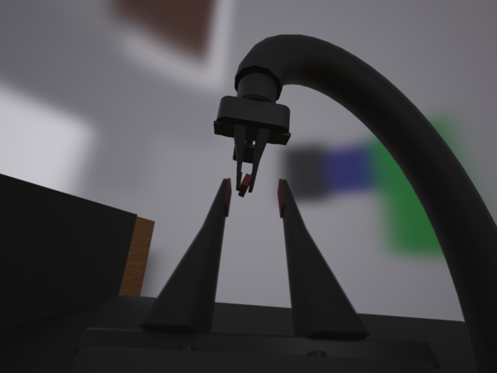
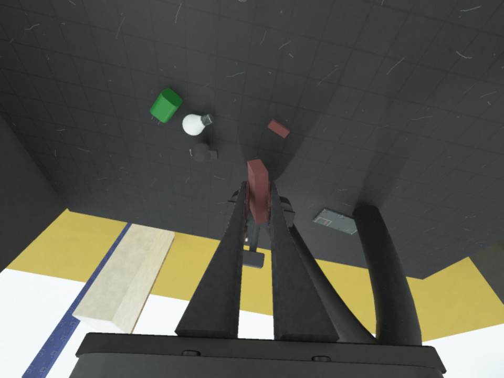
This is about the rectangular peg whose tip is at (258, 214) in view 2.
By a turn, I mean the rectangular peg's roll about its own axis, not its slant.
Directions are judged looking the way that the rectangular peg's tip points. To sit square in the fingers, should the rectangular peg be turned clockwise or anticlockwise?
Clockwise
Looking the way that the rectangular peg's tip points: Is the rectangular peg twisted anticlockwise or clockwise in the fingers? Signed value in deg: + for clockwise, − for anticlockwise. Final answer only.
-17
